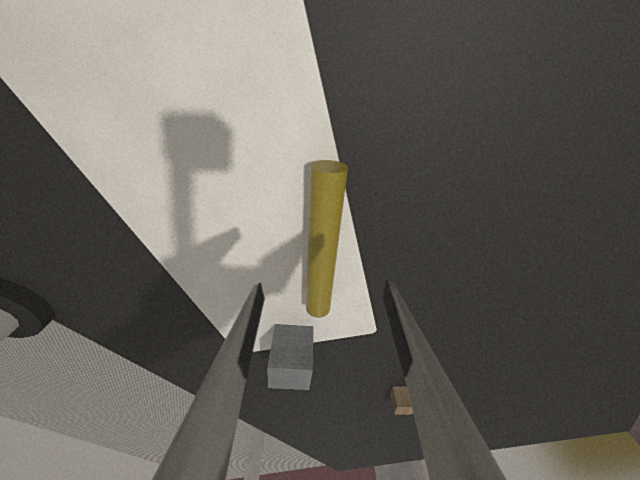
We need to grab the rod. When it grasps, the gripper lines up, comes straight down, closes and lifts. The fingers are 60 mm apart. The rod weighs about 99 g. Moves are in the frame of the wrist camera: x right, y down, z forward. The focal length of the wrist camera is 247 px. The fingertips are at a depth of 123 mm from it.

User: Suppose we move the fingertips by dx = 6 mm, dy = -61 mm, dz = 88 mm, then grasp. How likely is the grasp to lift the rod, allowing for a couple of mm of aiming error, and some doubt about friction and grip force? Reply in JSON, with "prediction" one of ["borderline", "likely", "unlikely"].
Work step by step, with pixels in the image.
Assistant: Open fingertips: (294, 198) and (364, 197)
Their height above the table: 10 mm
Way in: clear.
The fingers overlap it by 19 mm from their tips.
Width at the pads: 29 mm
Once gripped, the pads press on it about 5° from head-on.
Weight: about 99 g
Center of mass: (322, 251), 55 mm horizontally from the middle of where it's gripped
The pads can hold that.
Answer: {"prediction": "likely"}

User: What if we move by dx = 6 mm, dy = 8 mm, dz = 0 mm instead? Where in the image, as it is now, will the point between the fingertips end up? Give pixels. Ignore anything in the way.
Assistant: (335, 305)

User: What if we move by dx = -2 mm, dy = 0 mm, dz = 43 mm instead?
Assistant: (318, 276)
